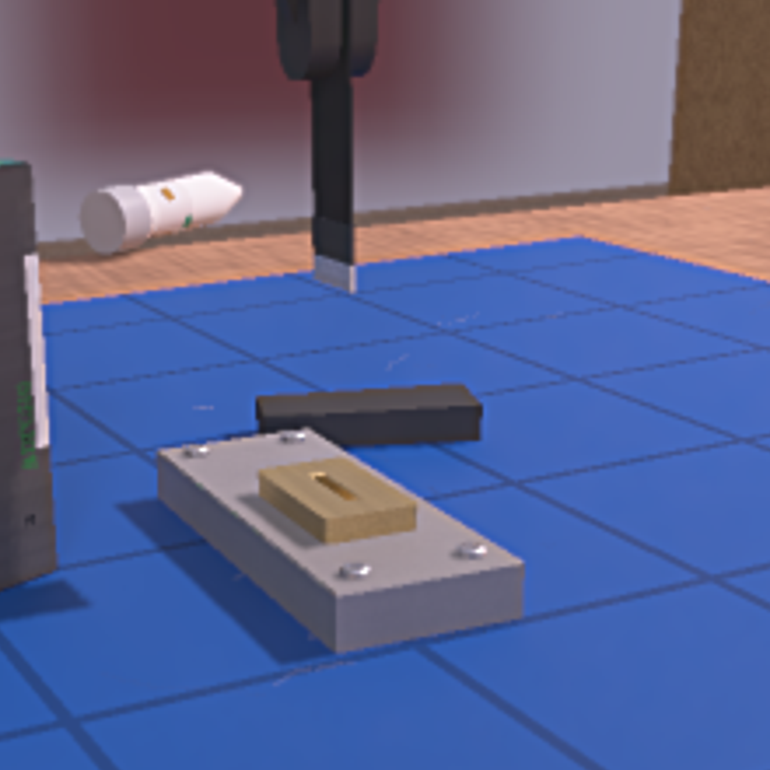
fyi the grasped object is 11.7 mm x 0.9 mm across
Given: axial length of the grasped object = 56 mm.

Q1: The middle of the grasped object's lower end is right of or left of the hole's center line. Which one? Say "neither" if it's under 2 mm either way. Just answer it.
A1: neither

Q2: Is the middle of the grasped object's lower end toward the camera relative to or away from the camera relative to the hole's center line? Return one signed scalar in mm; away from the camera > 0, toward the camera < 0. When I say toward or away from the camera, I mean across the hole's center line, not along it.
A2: 6.8

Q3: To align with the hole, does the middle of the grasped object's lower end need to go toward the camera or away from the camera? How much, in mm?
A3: Toward, 6.8 mm
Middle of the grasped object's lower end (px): [333, 285]
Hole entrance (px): [334, 486]
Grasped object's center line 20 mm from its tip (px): [332, 151]
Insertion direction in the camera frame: [0.04, 0.94, 0.35]
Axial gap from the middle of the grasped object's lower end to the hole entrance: 30.0 mm
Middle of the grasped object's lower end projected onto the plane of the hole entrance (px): [334, 472]
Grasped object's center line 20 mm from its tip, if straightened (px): [333, 151]
